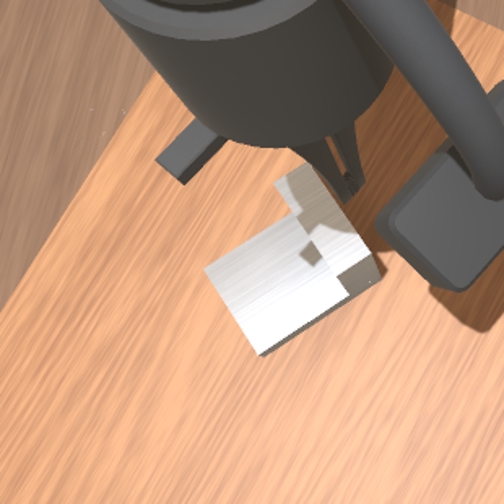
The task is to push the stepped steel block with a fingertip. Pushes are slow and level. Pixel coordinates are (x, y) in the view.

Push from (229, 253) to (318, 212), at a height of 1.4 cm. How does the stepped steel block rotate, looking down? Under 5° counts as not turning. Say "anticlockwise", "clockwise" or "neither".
clockwise

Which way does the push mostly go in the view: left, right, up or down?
right
